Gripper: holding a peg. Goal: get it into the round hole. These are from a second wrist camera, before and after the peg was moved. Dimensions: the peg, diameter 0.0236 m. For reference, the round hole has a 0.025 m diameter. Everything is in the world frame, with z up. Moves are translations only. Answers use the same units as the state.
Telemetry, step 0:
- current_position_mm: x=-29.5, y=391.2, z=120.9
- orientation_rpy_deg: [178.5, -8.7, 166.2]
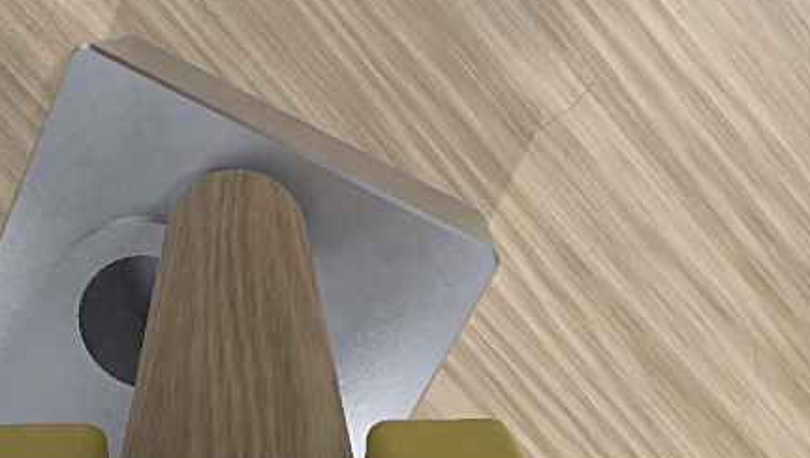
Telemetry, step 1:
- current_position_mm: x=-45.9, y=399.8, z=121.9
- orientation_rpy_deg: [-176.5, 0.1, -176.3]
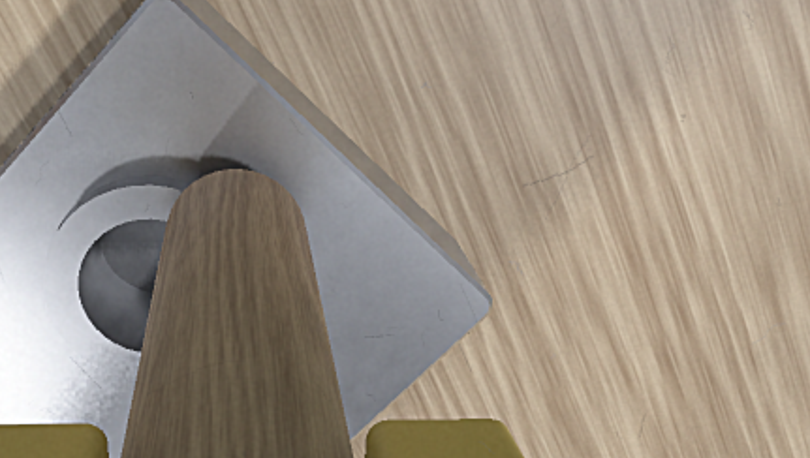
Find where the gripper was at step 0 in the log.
x=-29.5, y=391.2, z=120.9
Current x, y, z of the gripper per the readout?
x=-45.9, y=399.8, z=121.9
